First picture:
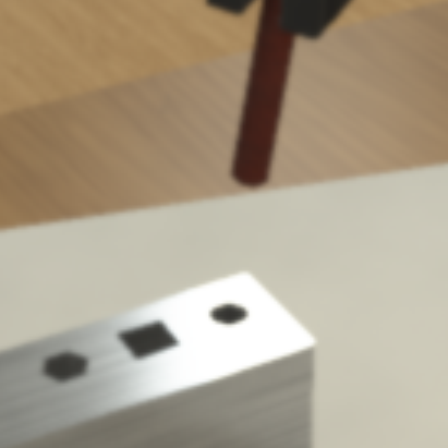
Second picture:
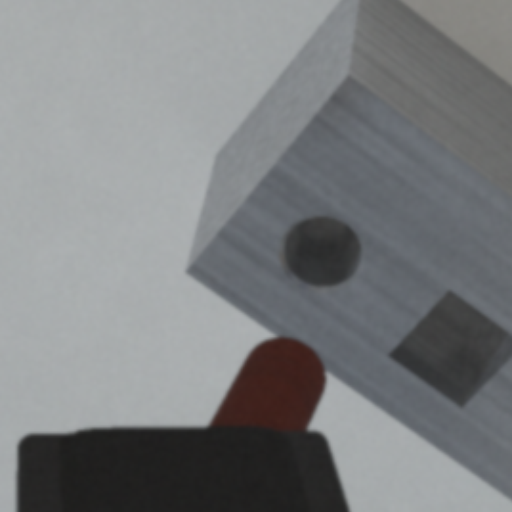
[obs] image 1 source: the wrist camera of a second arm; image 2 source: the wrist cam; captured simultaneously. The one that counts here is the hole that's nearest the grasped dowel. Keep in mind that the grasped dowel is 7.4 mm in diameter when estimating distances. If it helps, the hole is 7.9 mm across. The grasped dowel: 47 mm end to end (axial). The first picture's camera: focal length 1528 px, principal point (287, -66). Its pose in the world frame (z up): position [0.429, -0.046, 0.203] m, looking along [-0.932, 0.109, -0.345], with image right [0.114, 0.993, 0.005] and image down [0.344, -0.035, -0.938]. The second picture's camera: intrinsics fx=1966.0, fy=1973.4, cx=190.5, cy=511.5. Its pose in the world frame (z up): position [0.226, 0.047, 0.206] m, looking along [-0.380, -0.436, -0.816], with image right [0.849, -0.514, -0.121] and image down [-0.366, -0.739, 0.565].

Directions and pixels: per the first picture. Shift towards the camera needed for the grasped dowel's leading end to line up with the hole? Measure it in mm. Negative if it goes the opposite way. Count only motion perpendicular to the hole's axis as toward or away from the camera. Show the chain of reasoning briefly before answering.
The first picture: tip at (248, 180), hole at (228, 313)
The second picture: tip at (286, 373), hole at (322, 254)
Let g be the gap along the axis, d the offset away from the first picture's camera, and s the offset to the right in the first picture
s ≈ 4.0 mm
In the first picture it looks 24.6 mm out along the axis: 0.83 g + 0.56 d = 24.6
In the second picture it looks -1.6 mm across the axis (right is positive): -0.85 d - 0.53 s = -1.6
Solving: g = 30.1 mm, d = -0.6 mm
Answer: -0.6
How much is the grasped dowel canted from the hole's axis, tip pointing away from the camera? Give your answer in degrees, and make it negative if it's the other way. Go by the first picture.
-3
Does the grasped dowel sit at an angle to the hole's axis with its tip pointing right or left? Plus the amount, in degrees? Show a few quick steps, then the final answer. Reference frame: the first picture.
Tip at (248, 180)
30 mm back along its center line: (275, 35)
If it were straight, that would be at (248, 36)
The difference has a component of 27.7 px right
At about 5.43 px/mm, that's 27.7 / 5.43 = 5.1 mm
Its back end leans asin(5.1 / 30) = 10° that way, so its tip points left
Answer: Left, 10°
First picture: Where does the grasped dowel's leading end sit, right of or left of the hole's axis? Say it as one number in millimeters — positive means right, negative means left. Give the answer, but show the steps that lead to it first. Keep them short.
Tip at (248, 180), hole at (228, 313)
Gap along the axis ≈ 30.1 mm
Pushed straight in, it lands at (249, 315)
Its miss has a component of 20.4 px right
Scale that way ≈ 5.07 px/mm
Offset = 20.4 / 5.07 = 4.0 mm
Answer: 4.0
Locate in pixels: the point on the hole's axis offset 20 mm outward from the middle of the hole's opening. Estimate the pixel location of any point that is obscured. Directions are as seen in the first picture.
(228, 225)
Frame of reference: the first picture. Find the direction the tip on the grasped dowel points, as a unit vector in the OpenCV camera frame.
[-0.17, 0.94, 0.29]
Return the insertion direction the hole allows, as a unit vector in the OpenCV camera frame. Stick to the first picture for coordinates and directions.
[-0.01, 0.94, 0.35]
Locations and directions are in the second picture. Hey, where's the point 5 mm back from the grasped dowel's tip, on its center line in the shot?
(274, 395)
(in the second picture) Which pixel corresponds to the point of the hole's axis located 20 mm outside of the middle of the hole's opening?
(308, 354)
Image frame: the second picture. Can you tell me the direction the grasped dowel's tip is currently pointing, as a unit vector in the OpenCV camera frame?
[0.23, -0.44, 0.87]
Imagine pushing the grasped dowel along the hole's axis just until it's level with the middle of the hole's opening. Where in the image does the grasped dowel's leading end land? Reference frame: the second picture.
(311, 218)
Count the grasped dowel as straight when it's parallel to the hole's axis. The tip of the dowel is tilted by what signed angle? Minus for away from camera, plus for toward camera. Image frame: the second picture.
-7°
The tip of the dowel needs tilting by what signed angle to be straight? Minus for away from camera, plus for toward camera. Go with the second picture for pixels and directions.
+7°
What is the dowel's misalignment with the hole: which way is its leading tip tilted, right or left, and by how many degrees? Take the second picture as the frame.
Right, 7 degrees
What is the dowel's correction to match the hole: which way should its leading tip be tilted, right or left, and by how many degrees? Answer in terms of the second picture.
Left, 7 degrees
